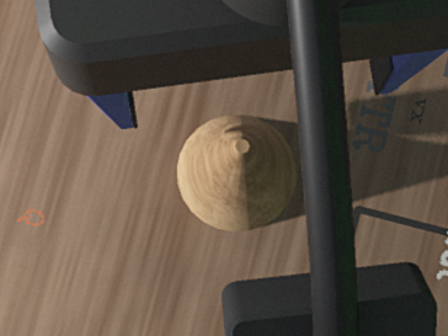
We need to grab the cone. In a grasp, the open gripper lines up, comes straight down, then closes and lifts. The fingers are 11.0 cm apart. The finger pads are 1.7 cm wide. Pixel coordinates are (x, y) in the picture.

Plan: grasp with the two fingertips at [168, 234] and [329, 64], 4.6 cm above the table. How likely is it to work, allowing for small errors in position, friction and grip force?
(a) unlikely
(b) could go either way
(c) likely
b
